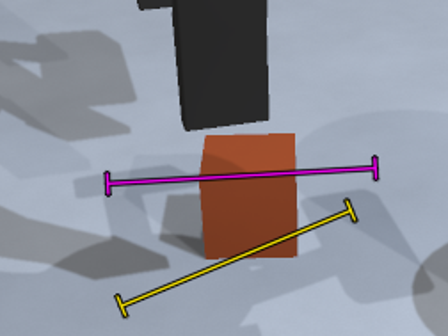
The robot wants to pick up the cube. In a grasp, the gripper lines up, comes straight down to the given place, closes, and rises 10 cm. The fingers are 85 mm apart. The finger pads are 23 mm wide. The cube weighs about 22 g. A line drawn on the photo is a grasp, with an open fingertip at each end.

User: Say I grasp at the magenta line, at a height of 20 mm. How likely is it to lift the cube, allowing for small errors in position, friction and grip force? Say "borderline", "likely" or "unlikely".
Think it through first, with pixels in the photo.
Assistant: Open fingertips: [107, 183] and [375, 168]
Way in: clear.
The fingers overlap it by 9 mm from their tips.
Width at the pads: 29 mm
Once gripped, the pads press on it head-on.
Weight: about 22 g
Center of mass: [250, 195], 3 mm horizontally from the middle of where it's gripped
The pads can hold that.
Answer: likely
